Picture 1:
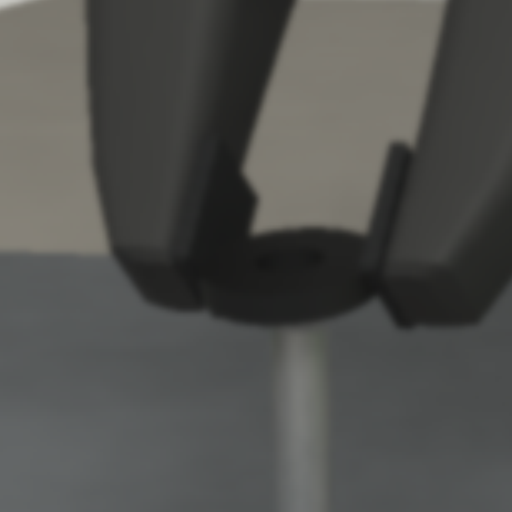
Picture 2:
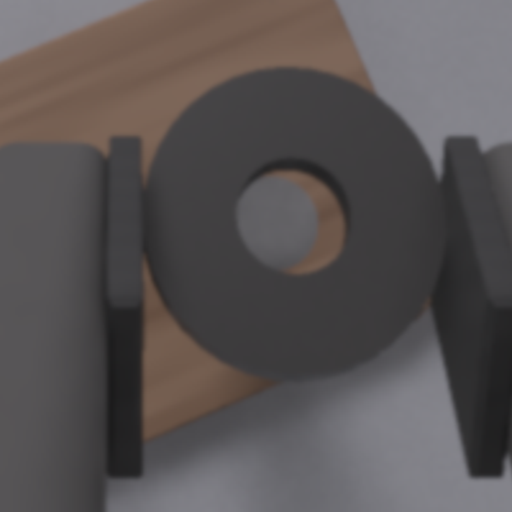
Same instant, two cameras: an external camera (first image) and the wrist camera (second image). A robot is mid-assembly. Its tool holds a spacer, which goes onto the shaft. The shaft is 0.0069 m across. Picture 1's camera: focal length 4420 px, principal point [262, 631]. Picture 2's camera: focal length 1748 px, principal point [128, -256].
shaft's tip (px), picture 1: [300, 327]
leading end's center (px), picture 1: [293, 292]
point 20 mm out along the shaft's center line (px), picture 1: [297, 160]
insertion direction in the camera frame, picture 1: [0.02, 0.97, 0.26]
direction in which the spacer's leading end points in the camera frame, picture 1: [0.11, 0.89, 0.43]
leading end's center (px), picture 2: [288, 226]
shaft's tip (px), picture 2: [272, 223]
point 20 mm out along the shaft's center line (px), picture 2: [297, 226]
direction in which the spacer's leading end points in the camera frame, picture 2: [-0.01, 0.45, 0.89]
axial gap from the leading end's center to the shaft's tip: 4 mm
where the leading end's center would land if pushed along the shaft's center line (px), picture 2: [284, 225]
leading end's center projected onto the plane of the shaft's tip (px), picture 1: [294, 326]
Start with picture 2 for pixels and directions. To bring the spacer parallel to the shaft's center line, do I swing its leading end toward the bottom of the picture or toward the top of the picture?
up
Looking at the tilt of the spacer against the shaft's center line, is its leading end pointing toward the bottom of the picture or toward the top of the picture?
down
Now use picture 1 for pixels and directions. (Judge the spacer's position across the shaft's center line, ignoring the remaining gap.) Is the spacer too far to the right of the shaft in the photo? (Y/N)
N
